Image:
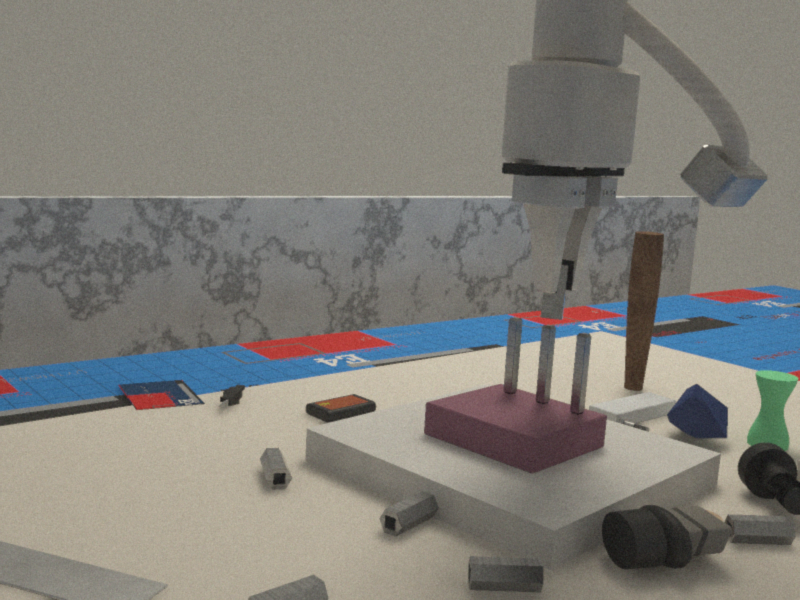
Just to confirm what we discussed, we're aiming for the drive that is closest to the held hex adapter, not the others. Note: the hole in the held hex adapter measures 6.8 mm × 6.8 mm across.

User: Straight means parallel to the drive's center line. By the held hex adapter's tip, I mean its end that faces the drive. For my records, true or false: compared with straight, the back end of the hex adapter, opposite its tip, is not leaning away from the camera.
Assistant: False
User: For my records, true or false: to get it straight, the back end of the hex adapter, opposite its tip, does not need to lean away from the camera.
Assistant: True
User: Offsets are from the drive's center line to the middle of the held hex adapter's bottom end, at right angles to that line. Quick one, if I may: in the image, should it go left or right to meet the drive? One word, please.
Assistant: left
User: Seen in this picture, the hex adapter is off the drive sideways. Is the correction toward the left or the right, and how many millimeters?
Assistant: Toward the left, 1 mm
